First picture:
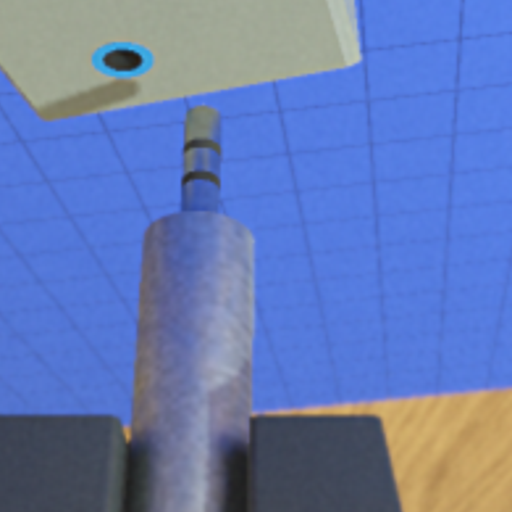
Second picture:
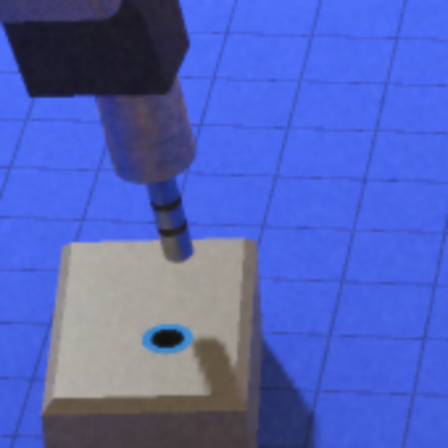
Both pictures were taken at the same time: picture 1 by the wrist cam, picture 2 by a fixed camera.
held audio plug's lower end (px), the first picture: [203, 113]
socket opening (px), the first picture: [122, 60]
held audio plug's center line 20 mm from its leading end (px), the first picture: [196, 302]
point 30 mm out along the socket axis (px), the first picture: [130, 360]
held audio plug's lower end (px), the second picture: [180, 256]
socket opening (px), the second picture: [167, 338]
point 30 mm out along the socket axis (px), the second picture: [150, 116]
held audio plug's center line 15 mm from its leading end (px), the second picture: [153, 151]
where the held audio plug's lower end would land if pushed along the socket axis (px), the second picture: [183, 302]
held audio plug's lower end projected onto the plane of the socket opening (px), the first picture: [200, 54]
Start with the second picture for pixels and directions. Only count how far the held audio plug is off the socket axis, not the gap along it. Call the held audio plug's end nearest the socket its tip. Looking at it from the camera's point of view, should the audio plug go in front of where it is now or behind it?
front
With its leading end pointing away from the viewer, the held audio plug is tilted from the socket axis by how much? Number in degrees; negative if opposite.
+2
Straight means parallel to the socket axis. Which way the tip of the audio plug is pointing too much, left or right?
It points too much to the right.
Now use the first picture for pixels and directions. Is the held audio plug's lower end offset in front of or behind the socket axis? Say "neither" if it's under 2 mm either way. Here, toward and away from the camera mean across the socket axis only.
neither
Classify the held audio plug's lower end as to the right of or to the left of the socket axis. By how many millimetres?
7.4 mm right
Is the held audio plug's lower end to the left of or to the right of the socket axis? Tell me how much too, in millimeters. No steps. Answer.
7.4 mm right
